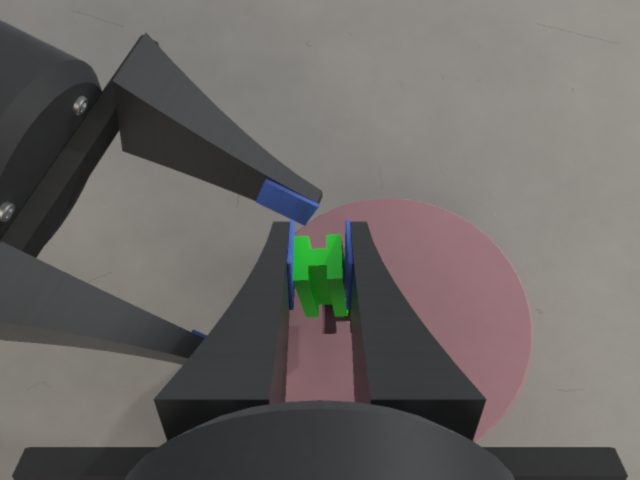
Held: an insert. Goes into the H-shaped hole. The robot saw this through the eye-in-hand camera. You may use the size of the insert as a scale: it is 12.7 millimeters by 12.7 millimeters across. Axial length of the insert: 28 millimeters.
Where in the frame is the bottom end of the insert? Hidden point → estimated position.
x=326, y=297
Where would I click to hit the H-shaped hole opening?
x=342, y=313
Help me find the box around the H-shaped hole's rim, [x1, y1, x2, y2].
[322, 293, 364, 333]
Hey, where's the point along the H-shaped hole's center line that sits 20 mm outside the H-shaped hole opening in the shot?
x=338, y=289
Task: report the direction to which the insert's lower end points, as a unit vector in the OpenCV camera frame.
[0.10, 0.46, 0.88]
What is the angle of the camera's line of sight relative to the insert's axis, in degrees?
22°
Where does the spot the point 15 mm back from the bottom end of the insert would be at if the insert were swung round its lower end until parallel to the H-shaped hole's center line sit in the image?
x=322, y=277
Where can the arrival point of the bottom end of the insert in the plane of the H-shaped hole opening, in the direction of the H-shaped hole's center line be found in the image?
x=329, y=307
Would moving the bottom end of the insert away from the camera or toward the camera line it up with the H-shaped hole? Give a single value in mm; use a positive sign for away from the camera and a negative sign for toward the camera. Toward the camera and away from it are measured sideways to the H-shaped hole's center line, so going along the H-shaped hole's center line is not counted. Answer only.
-2.8
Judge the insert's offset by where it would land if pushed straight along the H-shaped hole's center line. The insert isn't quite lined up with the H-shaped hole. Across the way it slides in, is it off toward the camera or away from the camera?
away
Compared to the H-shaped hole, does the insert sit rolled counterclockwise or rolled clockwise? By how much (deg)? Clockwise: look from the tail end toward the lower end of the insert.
0°
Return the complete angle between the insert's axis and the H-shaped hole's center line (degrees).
0°
